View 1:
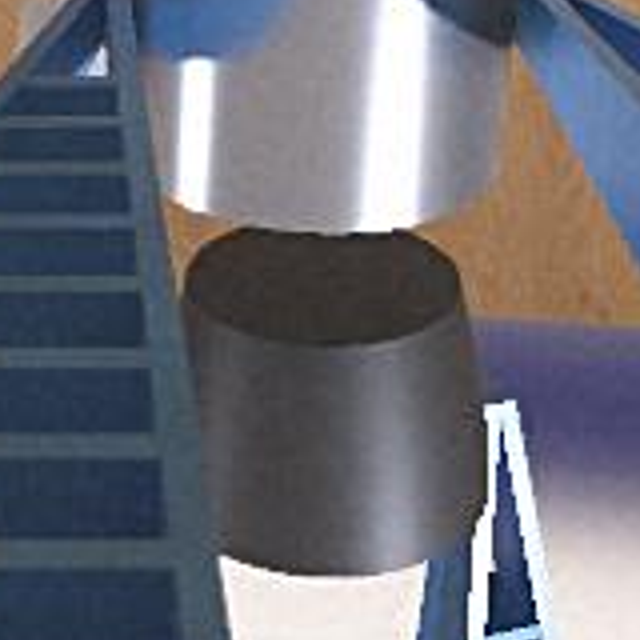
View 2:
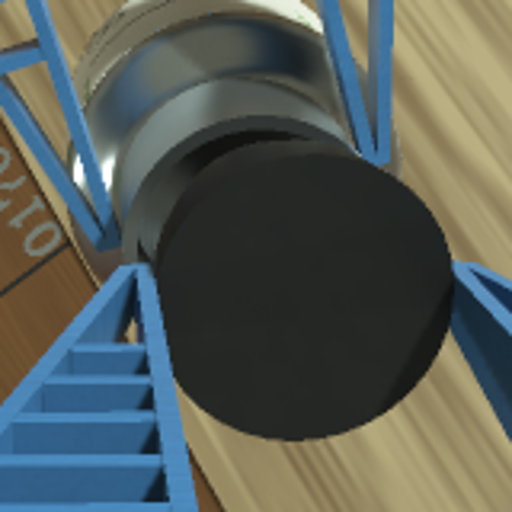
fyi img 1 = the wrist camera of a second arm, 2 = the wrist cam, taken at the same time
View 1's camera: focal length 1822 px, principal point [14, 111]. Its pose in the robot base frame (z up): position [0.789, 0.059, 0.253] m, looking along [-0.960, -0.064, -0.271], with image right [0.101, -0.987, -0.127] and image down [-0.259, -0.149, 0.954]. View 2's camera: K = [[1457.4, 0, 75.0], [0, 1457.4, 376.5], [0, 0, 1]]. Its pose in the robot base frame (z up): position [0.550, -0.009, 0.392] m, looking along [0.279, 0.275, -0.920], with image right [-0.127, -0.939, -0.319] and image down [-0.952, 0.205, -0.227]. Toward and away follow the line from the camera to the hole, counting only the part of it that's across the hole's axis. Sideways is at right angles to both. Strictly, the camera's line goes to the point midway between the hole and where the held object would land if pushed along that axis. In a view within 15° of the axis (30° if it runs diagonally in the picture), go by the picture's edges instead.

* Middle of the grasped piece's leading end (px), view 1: [321, 277]
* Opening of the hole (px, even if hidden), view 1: [307, 144]
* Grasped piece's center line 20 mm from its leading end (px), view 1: [320, 447]
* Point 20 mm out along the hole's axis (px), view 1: [297, 321]
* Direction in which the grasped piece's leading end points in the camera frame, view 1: [-0.06, -0.92, -0.40]
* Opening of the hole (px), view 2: [256, 247]
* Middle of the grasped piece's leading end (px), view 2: [270, 245]
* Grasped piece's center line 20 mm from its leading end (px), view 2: [299, 294]
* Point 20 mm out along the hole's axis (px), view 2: [274, 297]
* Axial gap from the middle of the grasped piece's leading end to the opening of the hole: 12.5 mm
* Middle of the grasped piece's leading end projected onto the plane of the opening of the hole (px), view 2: [259, 216]
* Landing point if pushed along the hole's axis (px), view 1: [329, 163]
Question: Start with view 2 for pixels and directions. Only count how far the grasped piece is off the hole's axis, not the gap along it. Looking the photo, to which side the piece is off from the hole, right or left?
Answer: Right
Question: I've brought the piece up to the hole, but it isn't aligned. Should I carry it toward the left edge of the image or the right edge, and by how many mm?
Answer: The left edge, 1.8 mm
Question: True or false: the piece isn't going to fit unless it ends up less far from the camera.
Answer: False
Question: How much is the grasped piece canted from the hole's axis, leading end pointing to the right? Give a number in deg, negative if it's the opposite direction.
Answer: -3
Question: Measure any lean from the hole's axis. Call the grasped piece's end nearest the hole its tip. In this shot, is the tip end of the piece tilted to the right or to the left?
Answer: It's tilted to the left.
